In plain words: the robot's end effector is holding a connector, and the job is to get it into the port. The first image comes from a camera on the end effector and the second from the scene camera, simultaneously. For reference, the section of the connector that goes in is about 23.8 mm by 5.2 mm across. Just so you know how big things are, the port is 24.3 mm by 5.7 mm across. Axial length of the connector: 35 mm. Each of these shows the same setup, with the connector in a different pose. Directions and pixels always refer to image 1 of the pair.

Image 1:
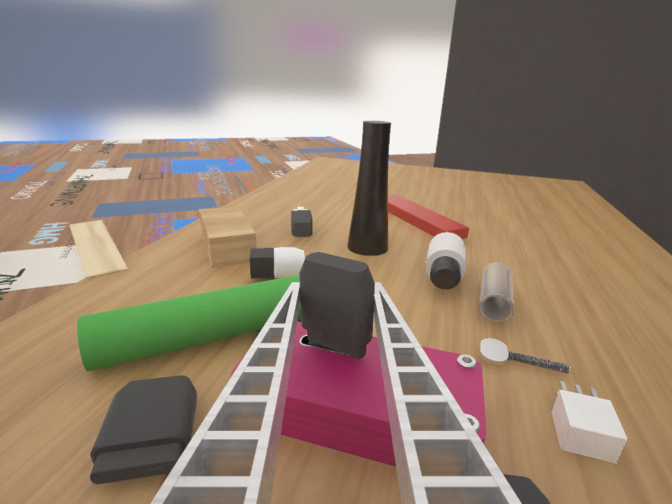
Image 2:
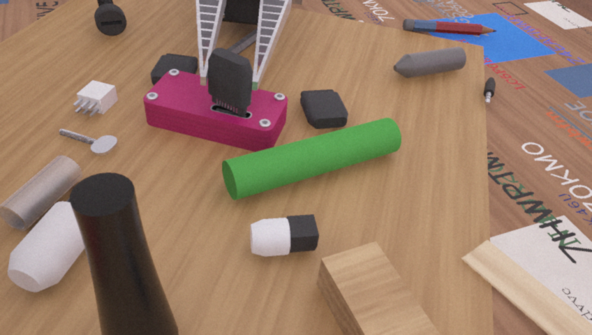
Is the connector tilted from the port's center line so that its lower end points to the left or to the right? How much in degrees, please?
right, 2°
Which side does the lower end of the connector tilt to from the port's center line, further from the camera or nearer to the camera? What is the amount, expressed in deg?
0°
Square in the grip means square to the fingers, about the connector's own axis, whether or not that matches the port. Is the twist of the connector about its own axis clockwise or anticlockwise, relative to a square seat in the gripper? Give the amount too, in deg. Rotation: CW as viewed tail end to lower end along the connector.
clockwise, 30°
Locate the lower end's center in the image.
[336, 346]
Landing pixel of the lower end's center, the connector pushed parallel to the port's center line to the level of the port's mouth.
[335, 349]
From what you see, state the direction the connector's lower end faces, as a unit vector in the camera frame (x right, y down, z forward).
[0.00, 0.92, 0.40]
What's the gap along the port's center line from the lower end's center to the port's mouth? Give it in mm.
1.5 mm

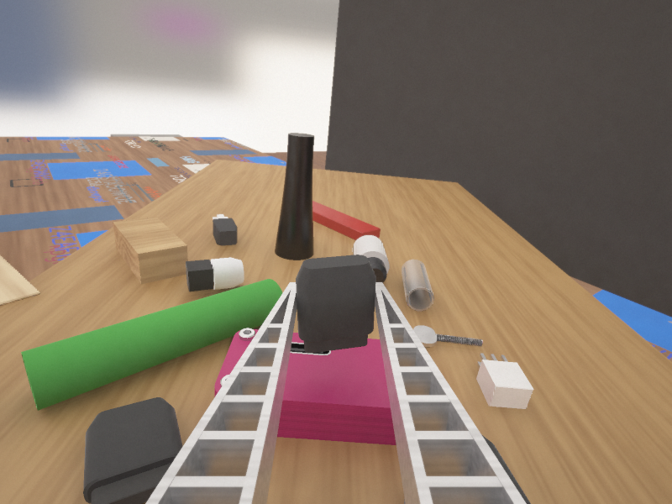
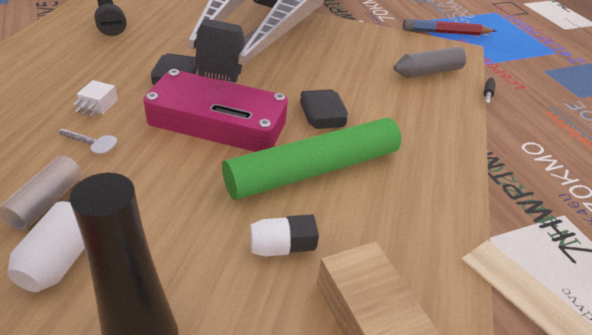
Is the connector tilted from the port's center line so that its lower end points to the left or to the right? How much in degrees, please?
right, 6°
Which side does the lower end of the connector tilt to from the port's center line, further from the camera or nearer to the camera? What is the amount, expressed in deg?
0°
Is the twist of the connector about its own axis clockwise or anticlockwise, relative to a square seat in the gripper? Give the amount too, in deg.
anticlockwise, 12°
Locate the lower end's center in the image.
[336, 346]
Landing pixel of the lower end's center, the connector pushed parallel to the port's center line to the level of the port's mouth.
[332, 372]
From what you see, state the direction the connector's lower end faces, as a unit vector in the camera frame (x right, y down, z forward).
[0.00, 0.92, 0.40]
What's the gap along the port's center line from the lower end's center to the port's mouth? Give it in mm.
12.6 mm

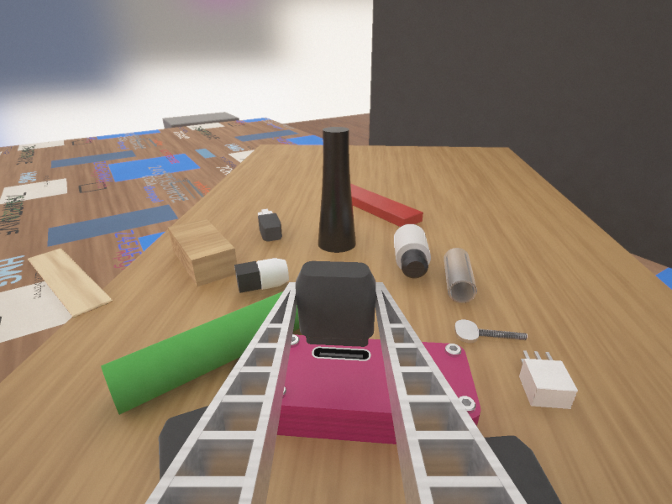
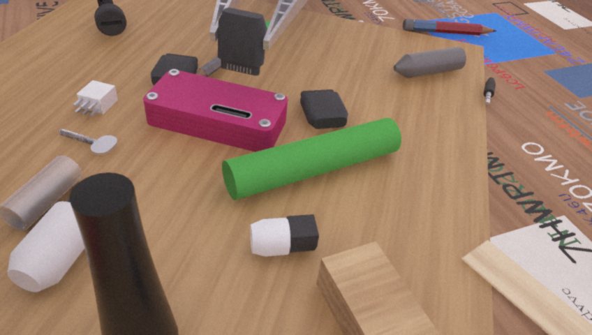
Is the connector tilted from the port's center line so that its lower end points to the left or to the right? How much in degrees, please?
right, 1°
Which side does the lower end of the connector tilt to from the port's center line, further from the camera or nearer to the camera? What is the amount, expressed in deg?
further, 6°
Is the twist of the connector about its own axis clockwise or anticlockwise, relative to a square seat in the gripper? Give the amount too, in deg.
clockwise, 5°
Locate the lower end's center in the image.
[337, 340]
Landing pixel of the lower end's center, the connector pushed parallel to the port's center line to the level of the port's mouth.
[337, 378]
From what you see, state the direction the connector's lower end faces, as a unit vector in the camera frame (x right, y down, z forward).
[0.02, 0.82, 0.57]
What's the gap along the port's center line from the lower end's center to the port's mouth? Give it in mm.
20.1 mm

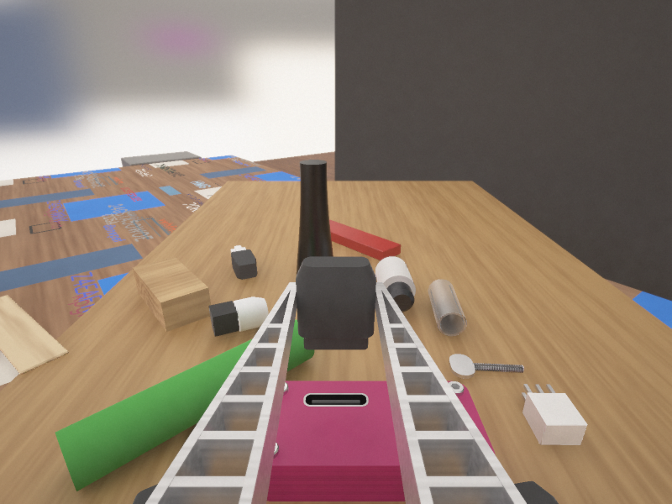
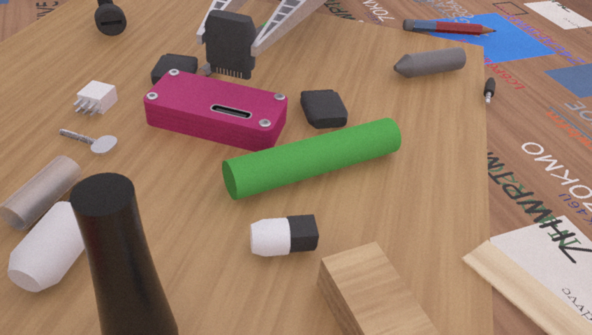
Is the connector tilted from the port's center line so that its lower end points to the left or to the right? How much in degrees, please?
0°
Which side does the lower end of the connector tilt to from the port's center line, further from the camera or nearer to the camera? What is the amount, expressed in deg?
0°
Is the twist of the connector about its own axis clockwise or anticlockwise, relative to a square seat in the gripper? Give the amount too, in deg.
0°
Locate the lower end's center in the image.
[335, 346]
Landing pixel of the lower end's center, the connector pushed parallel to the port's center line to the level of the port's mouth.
[335, 399]
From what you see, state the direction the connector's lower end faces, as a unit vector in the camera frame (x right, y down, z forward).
[0.00, 0.92, 0.40]
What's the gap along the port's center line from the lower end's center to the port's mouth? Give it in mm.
26.1 mm

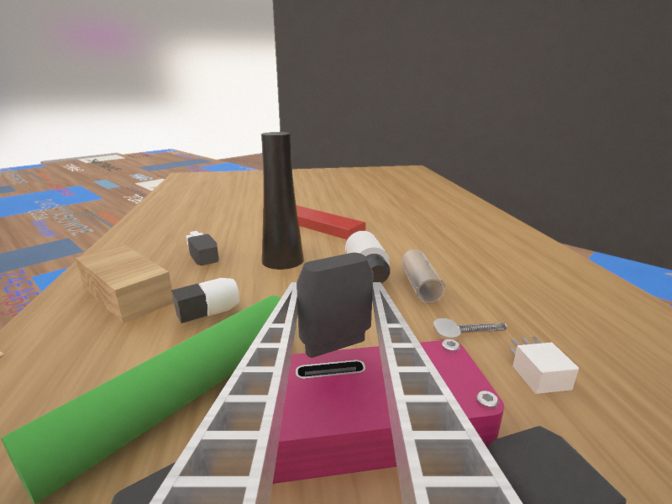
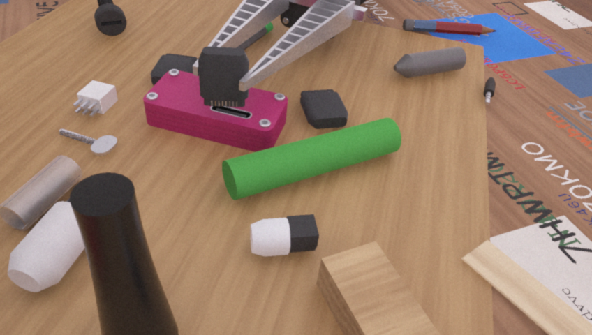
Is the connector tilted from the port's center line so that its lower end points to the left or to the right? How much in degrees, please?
0°
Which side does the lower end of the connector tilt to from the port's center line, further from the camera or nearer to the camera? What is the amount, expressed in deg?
0°
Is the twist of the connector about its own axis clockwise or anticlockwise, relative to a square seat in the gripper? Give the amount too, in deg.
anticlockwise, 27°
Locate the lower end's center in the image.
[335, 346]
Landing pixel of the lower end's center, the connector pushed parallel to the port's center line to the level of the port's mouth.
[335, 361]
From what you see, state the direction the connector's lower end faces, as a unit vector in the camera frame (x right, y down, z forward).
[0.00, 0.92, 0.40]
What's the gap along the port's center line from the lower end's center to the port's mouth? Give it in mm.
7.2 mm

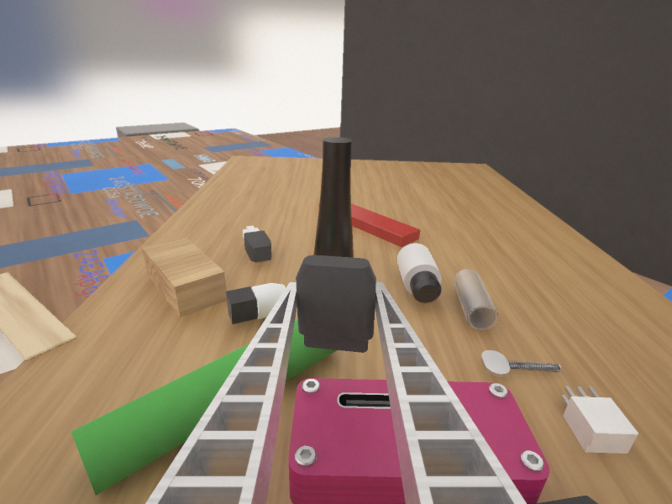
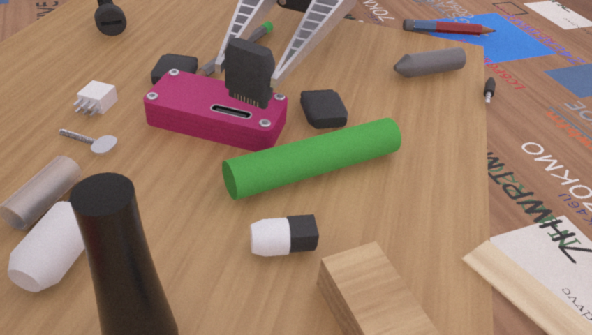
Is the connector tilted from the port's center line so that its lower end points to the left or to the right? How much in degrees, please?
right, 2°
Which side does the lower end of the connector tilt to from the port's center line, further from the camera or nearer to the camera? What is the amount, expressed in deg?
nearer, 3°
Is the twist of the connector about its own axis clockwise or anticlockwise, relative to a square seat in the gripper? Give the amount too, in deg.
clockwise, 9°
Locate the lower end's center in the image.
[335, 346]
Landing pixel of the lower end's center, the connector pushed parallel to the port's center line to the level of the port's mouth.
[334, 381]
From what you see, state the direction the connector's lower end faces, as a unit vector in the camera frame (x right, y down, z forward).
[0.00, 0.92, 0.40]
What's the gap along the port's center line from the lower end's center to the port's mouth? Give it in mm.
17.6 mm
